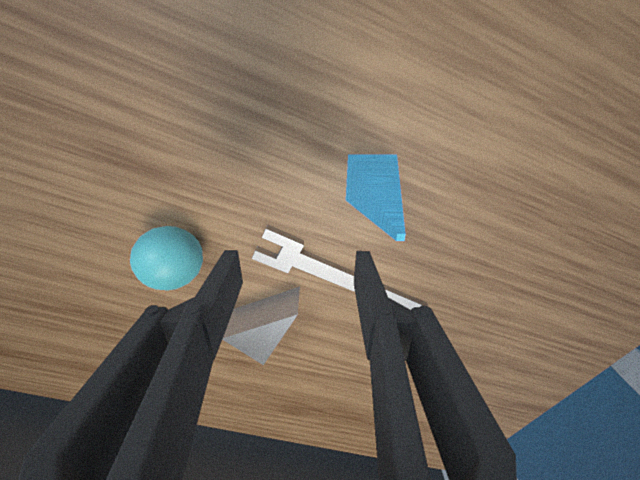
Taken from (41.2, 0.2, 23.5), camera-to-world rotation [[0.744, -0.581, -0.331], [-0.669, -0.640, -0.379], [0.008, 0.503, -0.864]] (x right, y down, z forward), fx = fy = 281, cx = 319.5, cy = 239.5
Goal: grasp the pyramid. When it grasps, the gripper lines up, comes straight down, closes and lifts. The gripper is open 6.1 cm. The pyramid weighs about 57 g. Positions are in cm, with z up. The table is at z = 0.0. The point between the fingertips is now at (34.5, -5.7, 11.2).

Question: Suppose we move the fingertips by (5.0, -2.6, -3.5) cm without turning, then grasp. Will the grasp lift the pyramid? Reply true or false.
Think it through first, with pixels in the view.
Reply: Open fingertips: (339, 215) and (437, 215)
Their height above the table: 7.7 cm
Way in: clear.
The fingers overlap it by 2.5 cm from their tips.
Width at the pads: 1.3 cm
Once gripped, the pads press on it about 10° from head-on.
Weight: about 57 g
Center of mass: (376, 190), 0.0 cm horizontally from the middle of where it's gripped
The pads can hold that.
Answer: true

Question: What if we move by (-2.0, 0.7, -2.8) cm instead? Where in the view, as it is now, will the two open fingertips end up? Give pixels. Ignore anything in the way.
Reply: (222, 251) and (318, 252)

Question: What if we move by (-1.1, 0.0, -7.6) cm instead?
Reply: (254, 217) and (332, 218)
